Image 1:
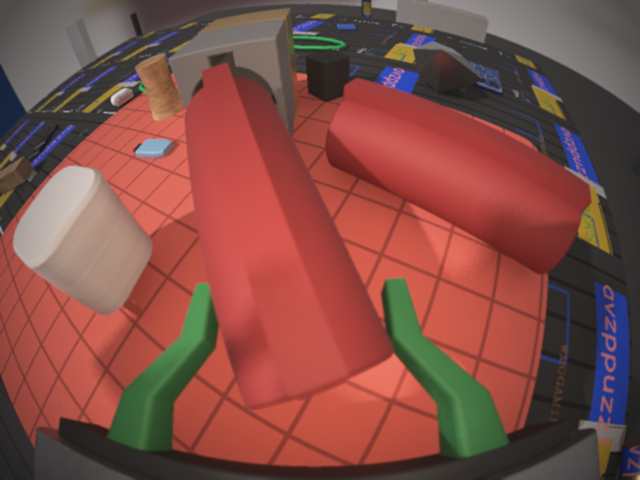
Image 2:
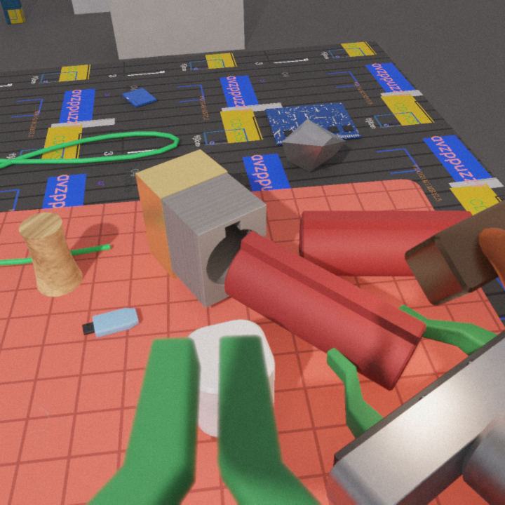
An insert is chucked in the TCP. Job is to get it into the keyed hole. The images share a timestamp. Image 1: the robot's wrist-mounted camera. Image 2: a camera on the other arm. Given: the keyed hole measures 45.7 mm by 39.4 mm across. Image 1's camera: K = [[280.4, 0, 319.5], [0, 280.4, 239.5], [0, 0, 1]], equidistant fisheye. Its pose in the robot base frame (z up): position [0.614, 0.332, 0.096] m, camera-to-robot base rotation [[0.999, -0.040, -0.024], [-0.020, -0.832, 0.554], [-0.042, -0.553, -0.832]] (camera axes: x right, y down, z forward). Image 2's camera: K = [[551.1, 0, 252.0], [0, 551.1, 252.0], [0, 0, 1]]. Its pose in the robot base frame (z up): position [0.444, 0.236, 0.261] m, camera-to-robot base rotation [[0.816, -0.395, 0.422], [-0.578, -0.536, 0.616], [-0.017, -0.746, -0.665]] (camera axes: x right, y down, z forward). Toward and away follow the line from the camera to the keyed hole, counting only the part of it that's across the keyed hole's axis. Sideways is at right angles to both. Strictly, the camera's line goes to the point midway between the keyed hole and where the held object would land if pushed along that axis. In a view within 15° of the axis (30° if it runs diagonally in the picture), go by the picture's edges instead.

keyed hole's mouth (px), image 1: (233, 106)
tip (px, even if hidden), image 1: (229, 115)
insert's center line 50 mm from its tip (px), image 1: (255, 202)
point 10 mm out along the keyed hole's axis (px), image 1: (228, 118)
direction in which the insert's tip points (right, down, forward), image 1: [-0.37, -0.83, 0.42]
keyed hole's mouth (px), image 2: (235, 258)
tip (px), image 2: (242, 265)
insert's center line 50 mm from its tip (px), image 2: (315, 306)
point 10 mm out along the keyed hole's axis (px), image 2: (244, 267)
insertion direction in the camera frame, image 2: [-0.58, -0.54, 0.62]
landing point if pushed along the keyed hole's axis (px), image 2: (235, 258)
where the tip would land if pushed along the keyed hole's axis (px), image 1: (233, 106)

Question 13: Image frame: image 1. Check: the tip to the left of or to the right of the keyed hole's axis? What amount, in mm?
0.0 mm

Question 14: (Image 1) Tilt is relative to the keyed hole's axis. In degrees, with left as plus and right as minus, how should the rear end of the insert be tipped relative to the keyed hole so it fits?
+21°

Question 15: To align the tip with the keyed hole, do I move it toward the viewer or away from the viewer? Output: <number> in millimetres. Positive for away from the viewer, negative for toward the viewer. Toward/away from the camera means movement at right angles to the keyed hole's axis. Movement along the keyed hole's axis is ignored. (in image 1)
0.0
